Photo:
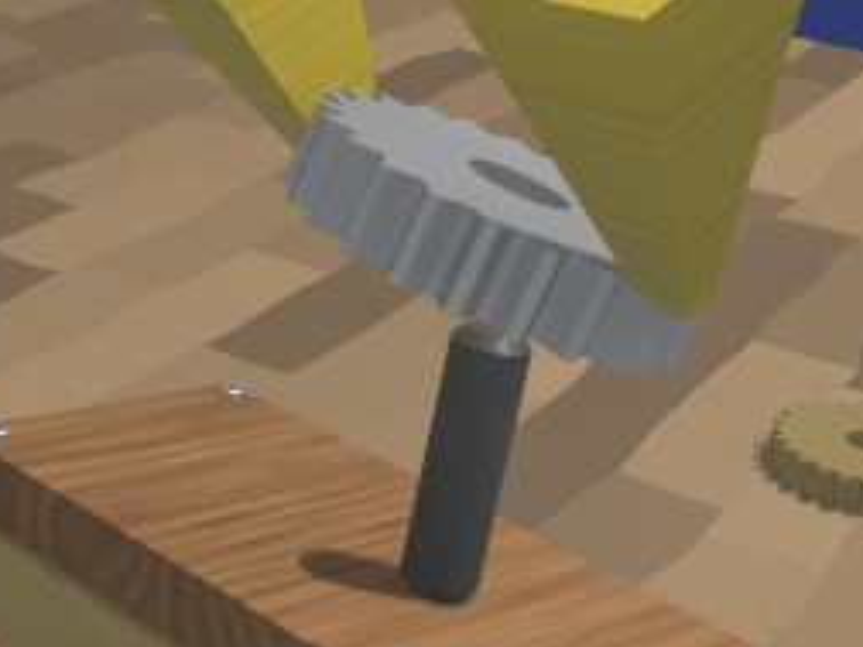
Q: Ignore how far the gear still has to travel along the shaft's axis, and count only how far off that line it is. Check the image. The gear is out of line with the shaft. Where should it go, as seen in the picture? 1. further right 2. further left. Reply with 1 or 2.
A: 1
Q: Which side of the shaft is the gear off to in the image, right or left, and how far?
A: Left, 4.0 mm
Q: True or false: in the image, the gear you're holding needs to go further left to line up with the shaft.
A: False
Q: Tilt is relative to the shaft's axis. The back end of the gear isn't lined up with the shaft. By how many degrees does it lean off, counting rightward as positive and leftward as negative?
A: +12°
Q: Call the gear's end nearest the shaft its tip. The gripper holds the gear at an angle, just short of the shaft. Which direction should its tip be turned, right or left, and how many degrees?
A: Right, 12 degrees
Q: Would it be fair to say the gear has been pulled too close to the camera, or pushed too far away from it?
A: pulled
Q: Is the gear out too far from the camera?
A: No
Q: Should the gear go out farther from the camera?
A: Yes
